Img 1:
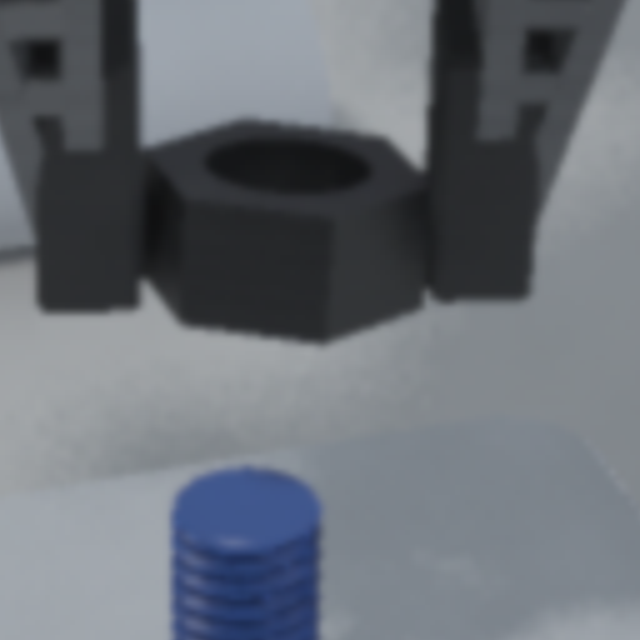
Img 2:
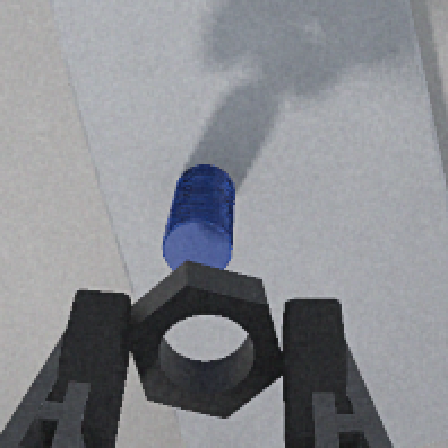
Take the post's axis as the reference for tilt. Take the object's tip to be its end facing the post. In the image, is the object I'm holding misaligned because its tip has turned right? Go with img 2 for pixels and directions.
No
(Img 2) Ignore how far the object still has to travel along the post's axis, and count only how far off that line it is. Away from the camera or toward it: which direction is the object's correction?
Toward the camera.
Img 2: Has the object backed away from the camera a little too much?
Yes
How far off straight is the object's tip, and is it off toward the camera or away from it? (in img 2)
7°, away from the camera
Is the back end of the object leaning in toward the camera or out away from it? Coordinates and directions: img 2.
toward
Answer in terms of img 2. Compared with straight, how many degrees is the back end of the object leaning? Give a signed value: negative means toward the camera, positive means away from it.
-7°
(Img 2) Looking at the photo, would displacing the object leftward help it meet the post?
Yes
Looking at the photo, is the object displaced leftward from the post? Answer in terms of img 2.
No
